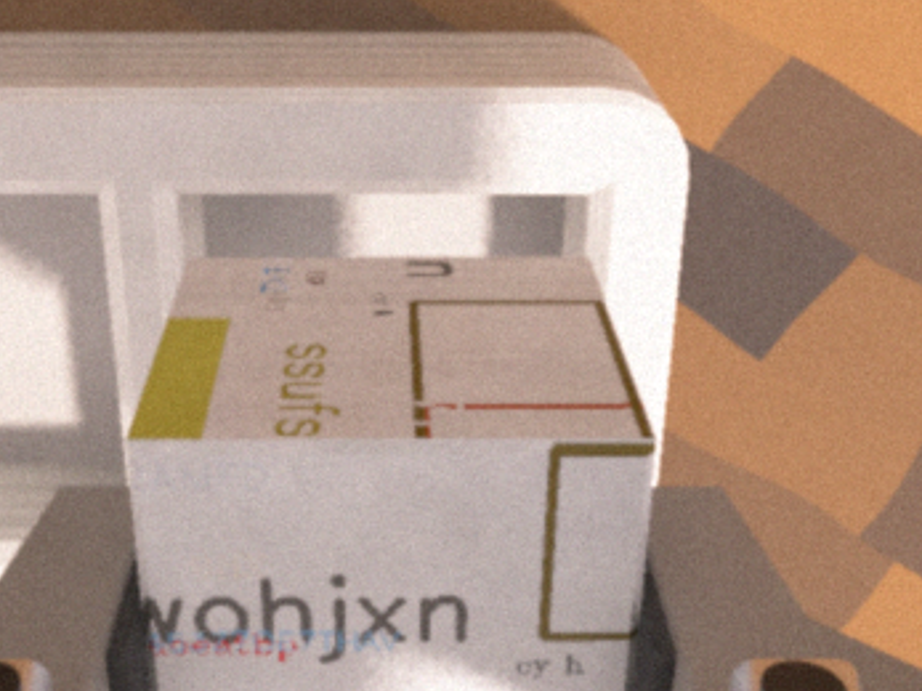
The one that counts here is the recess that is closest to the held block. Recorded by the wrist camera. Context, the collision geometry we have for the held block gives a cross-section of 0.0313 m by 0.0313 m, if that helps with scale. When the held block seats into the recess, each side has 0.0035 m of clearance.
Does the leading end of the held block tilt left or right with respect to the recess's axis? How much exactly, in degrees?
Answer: 0°

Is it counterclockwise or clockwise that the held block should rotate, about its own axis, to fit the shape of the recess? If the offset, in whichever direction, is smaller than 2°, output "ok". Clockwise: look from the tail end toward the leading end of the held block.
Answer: ok

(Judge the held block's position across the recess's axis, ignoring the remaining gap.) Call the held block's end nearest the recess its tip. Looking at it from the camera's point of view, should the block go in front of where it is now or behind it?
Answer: behind

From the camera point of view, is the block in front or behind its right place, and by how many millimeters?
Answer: In front, 6 mm

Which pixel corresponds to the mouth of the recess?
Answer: (383, 387)

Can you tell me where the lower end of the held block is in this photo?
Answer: (389, 429)

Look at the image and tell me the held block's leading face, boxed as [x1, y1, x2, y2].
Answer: [198, 261, 579, 578]

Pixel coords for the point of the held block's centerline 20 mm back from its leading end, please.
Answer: (390, 565)

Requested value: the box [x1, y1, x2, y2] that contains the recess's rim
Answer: [173, 201, 592, 551]

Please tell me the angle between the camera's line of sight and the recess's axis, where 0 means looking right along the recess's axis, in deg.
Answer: 27°

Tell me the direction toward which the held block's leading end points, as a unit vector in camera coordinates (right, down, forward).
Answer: [-0.01, -0.45, 0.89]

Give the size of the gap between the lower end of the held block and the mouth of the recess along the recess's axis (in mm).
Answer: 19 mm

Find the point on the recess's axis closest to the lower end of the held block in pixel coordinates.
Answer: (382, 487)

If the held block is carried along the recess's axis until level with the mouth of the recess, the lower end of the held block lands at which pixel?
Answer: (389, 335)
